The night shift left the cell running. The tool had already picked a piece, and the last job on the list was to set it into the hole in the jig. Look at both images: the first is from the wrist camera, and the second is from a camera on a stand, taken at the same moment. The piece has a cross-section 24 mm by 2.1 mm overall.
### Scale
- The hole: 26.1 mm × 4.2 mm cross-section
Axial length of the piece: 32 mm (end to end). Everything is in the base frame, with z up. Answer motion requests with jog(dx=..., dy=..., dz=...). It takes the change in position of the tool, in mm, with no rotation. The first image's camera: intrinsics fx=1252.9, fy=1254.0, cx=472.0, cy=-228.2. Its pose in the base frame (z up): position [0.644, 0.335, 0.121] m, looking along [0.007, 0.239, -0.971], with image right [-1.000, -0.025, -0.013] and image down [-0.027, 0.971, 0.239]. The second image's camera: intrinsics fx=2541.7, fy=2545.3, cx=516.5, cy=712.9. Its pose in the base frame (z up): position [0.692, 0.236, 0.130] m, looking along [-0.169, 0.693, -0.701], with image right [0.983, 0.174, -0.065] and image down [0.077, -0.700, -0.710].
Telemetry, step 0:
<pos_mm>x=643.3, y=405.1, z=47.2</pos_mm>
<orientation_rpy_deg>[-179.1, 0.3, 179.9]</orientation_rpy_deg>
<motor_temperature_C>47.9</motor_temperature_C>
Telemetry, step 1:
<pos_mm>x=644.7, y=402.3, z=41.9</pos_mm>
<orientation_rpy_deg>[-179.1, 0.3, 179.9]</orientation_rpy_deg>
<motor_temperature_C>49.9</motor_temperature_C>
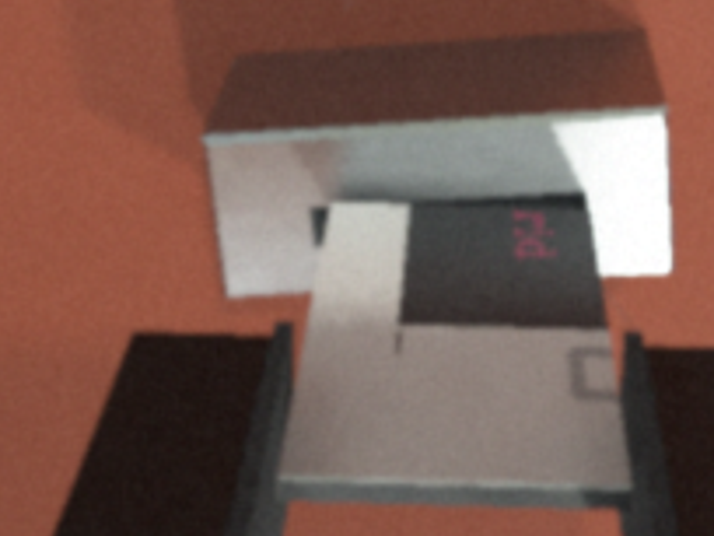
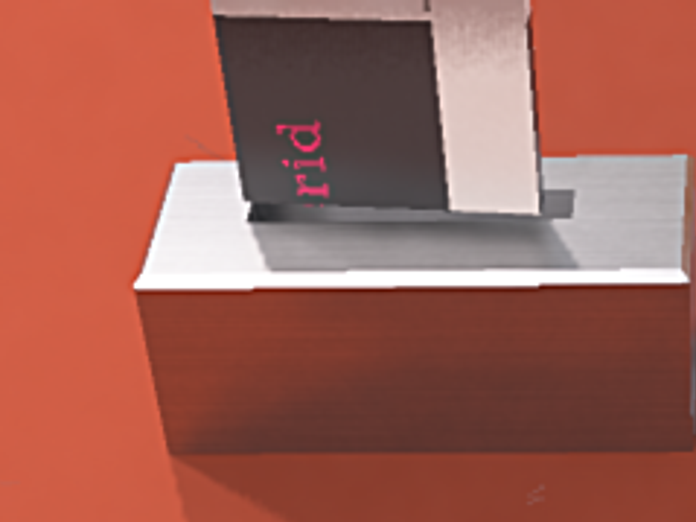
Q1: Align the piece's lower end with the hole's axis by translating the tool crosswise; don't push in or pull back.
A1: jog(dx=1.1, dy=1.2, dz=0.0)
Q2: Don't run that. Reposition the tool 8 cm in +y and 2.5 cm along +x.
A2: jog(dx=25.0, dy=80.0, dz=0.0)
